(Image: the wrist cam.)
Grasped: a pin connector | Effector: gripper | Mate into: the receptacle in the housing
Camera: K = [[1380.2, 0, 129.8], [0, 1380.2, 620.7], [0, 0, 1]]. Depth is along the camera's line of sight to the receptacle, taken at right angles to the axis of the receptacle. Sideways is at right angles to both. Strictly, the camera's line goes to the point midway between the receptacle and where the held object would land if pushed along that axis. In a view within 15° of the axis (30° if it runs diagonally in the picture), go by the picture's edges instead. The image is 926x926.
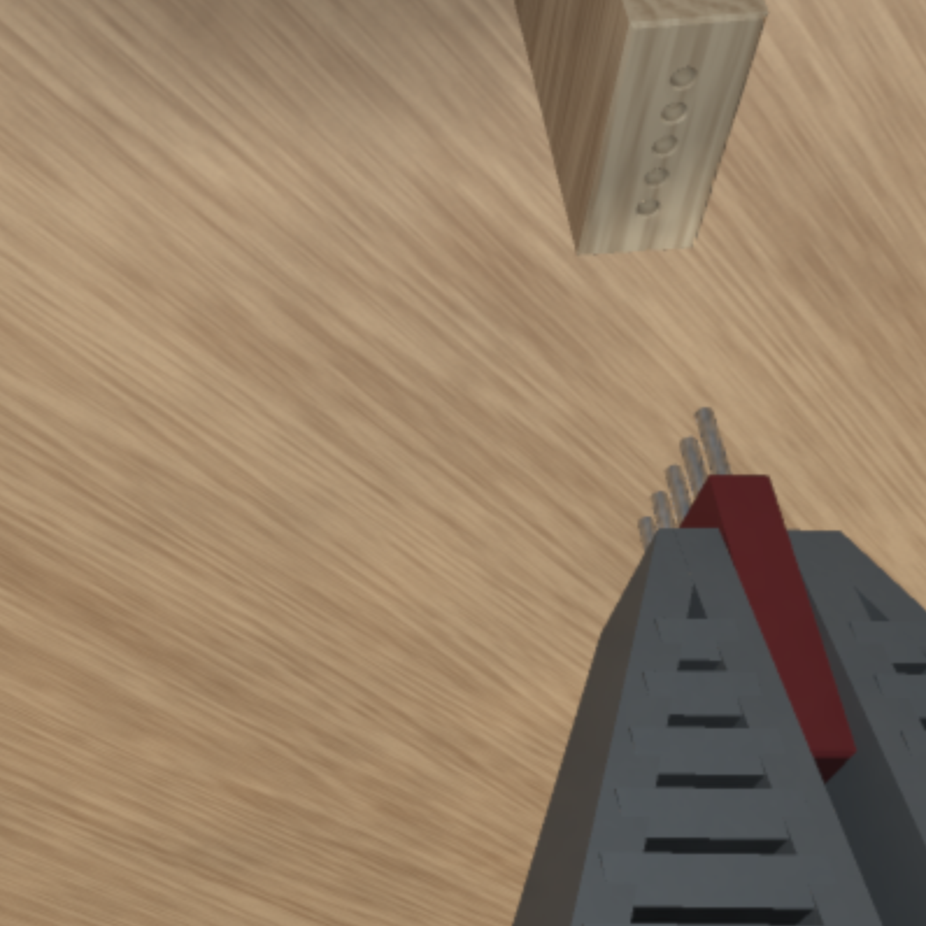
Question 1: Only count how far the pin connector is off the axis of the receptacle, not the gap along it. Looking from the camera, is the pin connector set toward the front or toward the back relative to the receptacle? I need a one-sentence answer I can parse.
It is set toward the back.
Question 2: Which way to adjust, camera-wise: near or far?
Near.
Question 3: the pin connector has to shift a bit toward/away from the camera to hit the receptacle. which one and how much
toward, 5.4 mm
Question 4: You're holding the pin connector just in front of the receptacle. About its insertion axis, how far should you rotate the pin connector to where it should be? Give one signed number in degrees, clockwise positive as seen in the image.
-6.3°
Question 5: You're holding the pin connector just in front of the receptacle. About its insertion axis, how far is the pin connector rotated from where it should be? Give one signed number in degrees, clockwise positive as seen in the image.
+6.3°
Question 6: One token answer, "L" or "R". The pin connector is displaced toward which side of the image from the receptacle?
L
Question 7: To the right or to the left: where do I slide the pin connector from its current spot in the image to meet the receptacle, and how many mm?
To the right, 6.5 mm
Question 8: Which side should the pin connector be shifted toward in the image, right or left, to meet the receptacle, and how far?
Right, 6.5 mm
